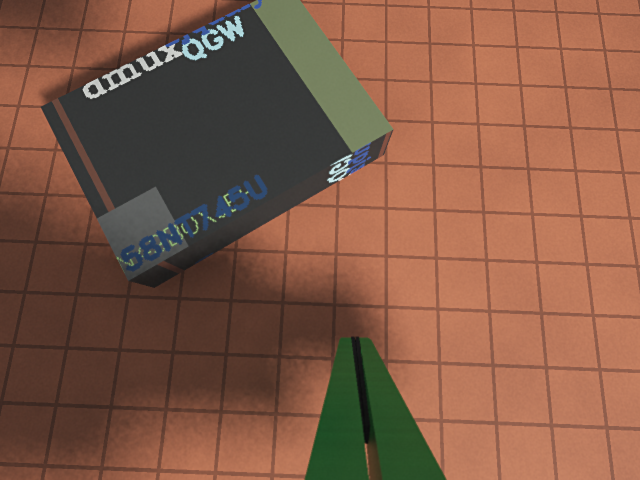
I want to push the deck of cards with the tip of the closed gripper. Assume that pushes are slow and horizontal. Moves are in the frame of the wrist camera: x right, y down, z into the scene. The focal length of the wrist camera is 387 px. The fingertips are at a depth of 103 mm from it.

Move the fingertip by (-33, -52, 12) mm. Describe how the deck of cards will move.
It slides along with almost no turn.

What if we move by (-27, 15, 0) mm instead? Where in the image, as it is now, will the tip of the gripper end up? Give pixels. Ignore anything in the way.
(252, 400)

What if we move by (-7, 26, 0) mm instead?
(326, 439)
